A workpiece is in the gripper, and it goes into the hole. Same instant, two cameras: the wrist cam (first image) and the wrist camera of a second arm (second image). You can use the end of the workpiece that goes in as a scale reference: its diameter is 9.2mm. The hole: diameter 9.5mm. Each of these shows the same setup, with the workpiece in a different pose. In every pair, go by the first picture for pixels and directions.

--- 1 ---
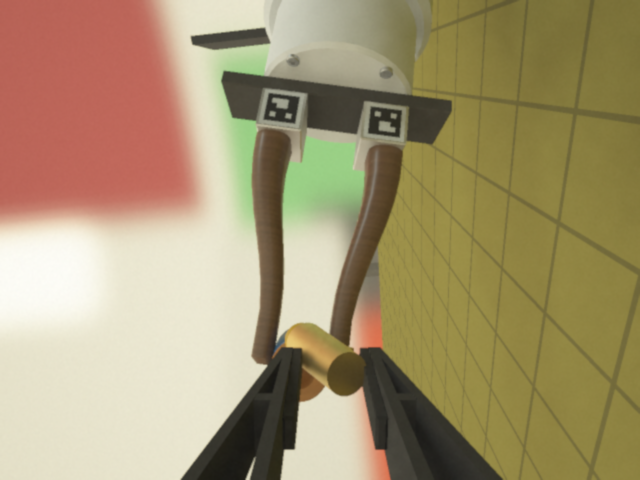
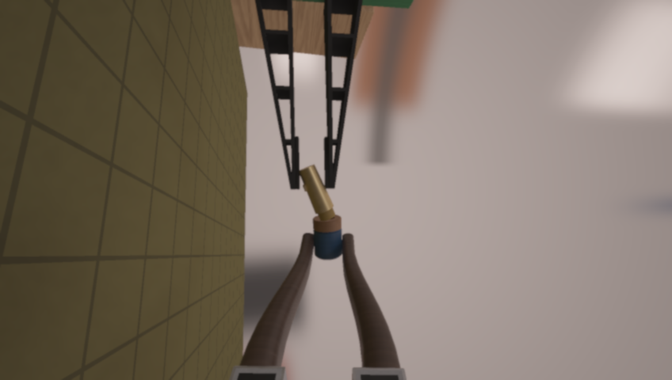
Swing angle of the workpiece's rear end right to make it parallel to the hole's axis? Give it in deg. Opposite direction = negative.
-20.3
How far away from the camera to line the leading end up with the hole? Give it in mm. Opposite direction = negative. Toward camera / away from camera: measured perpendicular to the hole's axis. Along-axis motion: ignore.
11
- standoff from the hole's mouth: 3 mm

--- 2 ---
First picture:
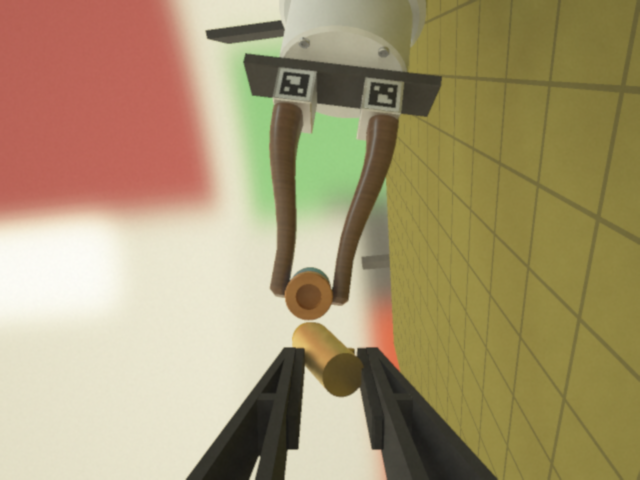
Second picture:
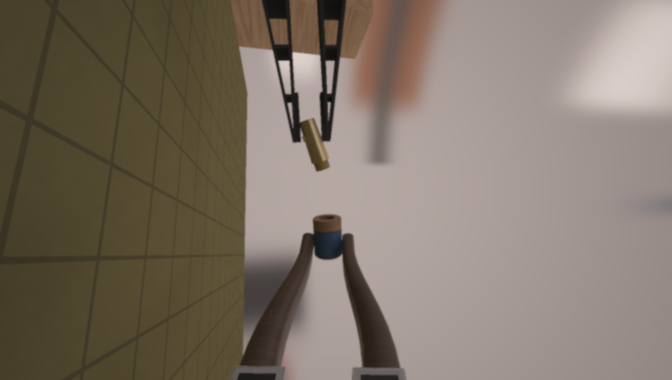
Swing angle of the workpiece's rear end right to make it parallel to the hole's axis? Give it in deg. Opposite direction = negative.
-16.4
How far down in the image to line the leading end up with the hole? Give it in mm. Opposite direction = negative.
-7
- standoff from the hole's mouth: 29 mm

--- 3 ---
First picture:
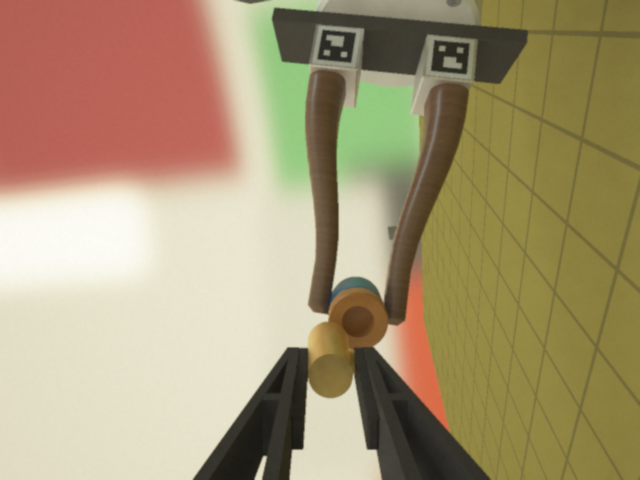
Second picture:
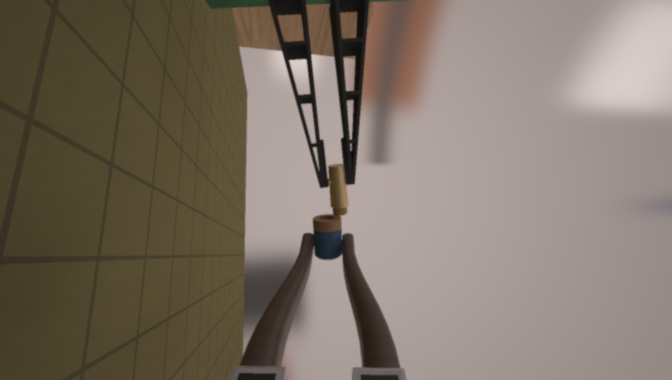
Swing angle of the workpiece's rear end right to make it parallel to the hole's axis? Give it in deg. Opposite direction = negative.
-3.6
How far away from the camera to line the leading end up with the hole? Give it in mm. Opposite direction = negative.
-4
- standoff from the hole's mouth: 1 mm

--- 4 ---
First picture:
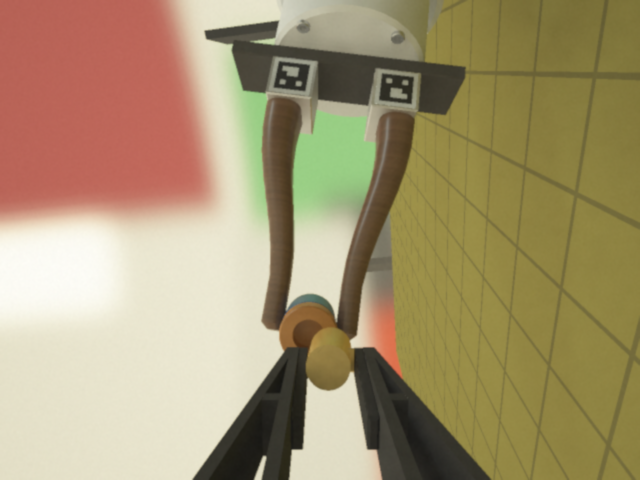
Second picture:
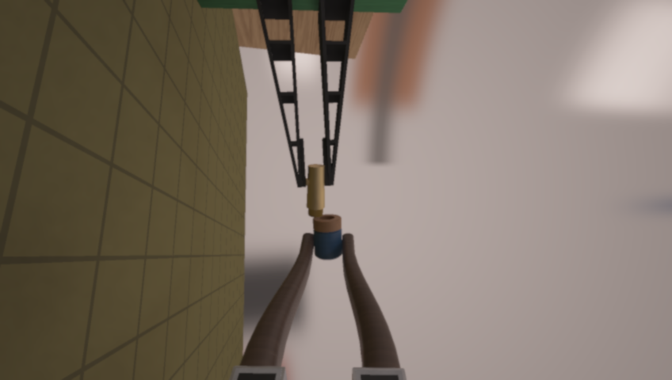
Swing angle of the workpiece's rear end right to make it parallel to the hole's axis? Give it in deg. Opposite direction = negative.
3.0
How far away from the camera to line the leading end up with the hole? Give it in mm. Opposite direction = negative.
-2
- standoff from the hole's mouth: 2 mm

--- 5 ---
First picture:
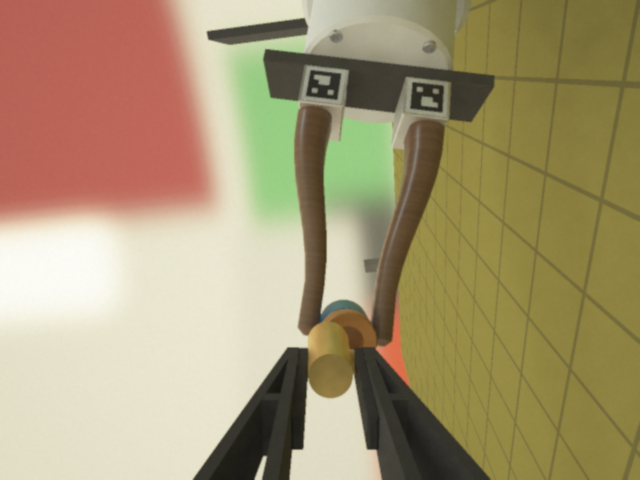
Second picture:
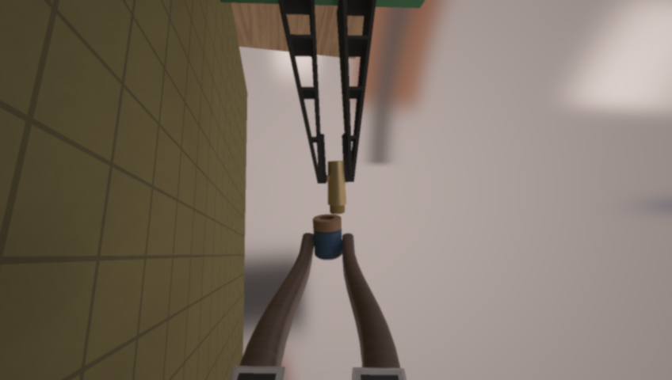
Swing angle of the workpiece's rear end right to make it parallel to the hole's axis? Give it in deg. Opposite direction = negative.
0.0
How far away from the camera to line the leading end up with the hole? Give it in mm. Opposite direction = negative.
4
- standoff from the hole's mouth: 4 mm
